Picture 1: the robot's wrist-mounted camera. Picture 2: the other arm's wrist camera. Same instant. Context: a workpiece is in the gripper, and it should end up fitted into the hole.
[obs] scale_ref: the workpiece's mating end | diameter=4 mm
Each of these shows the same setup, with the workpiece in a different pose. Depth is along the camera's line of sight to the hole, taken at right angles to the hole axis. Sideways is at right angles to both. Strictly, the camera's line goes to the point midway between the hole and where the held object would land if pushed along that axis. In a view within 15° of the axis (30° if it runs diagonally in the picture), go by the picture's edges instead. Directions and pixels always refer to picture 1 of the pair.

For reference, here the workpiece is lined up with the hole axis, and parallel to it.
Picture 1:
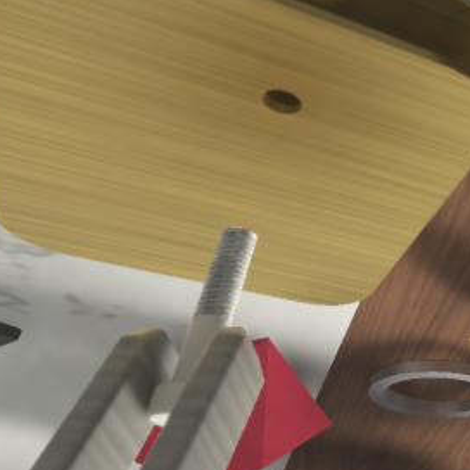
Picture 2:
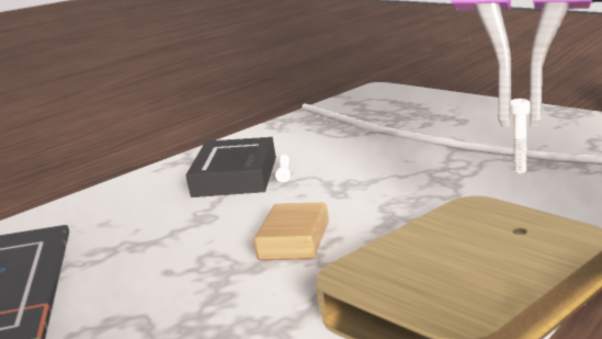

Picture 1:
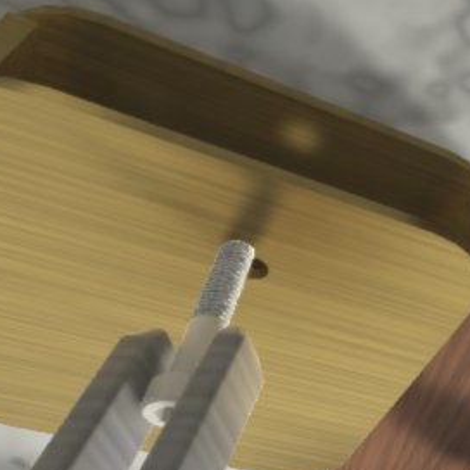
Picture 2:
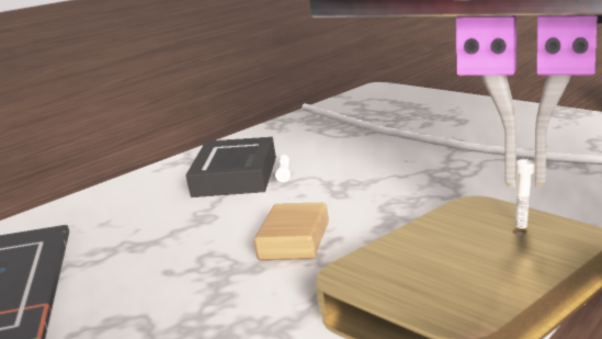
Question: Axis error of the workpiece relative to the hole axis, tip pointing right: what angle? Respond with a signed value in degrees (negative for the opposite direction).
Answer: -2
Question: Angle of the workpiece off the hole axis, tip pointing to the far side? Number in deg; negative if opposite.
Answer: 4
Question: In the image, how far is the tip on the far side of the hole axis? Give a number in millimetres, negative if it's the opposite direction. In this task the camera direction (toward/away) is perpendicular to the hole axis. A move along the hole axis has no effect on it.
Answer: -3.4

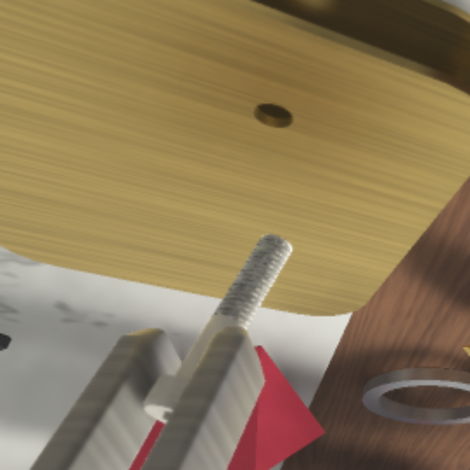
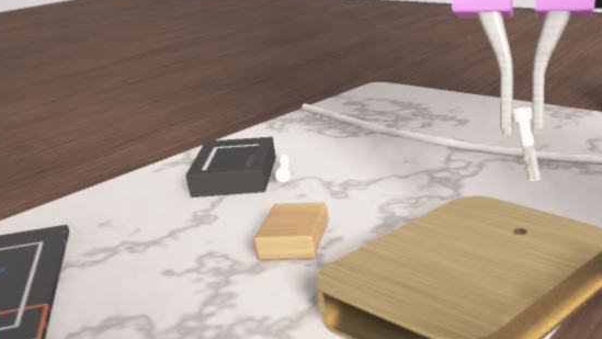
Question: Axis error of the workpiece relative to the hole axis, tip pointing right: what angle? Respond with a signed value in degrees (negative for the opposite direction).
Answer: 13
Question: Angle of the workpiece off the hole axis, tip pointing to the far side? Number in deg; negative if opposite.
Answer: 0

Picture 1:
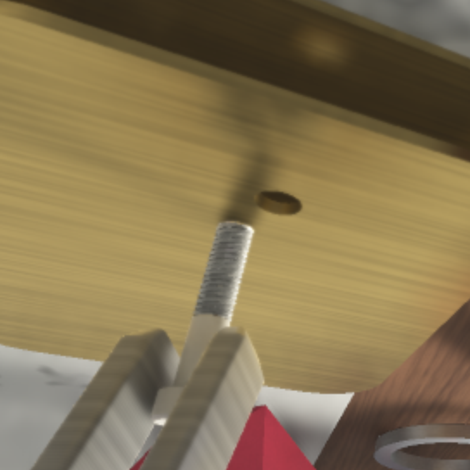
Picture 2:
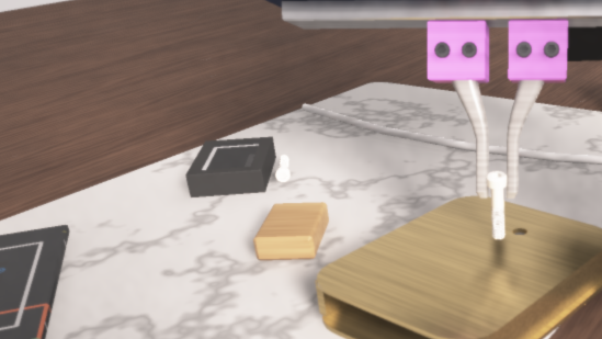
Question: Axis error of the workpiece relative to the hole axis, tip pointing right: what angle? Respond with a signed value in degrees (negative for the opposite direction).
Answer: -3
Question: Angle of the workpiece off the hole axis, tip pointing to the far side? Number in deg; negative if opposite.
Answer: -6
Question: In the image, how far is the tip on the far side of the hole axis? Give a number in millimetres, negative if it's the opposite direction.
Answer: 7.1
